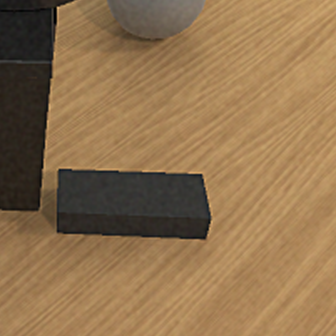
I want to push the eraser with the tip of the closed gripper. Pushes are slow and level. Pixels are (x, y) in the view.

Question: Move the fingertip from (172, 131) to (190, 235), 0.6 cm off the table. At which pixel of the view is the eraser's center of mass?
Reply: (130, 203)

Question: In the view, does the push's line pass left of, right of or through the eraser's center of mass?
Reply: Right of it

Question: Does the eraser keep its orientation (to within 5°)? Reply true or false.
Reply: false
